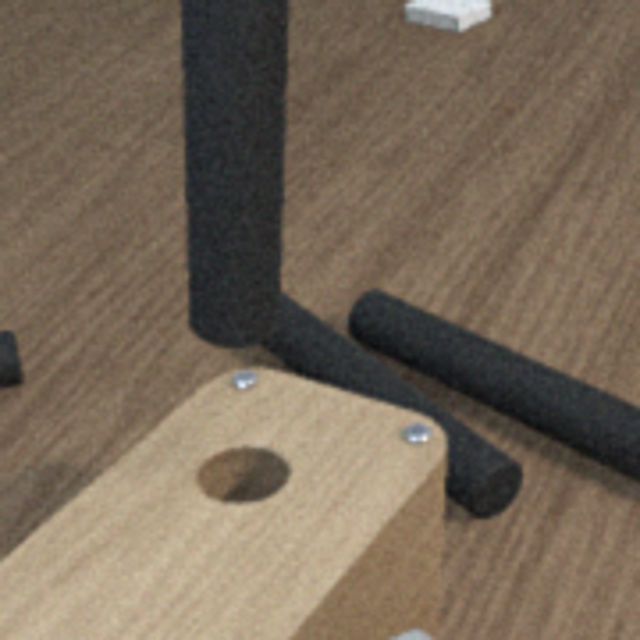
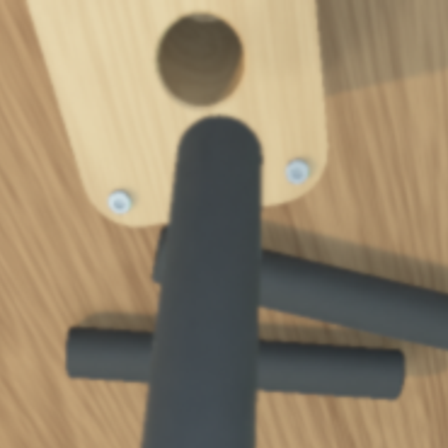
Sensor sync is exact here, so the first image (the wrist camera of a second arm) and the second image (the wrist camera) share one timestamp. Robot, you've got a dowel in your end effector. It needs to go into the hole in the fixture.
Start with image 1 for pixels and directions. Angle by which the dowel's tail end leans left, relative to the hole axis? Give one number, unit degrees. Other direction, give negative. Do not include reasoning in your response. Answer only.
-5
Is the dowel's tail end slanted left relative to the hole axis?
no
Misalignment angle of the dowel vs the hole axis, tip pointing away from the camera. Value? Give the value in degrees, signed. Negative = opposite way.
-2
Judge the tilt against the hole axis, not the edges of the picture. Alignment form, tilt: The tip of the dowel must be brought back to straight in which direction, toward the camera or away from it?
The tip must be brought back 2° away from the camera.
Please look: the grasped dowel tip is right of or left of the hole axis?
right
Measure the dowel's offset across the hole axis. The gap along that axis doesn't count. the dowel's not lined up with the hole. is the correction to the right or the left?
to the left
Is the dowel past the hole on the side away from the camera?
Yes
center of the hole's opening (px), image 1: [242, 471]
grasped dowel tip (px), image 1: [234, 328]
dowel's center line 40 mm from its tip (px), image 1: [234, 23]
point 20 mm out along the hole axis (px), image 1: [231, 356]
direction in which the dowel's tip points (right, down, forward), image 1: [0.01, 0.78, 0.62]
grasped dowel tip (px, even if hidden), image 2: [220, 154]
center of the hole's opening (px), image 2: [201, 63]
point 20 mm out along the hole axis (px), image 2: [198, 122]
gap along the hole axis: 21.4 mm
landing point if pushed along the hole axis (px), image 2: [221, 89]
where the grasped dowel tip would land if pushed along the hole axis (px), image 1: [246, 451]
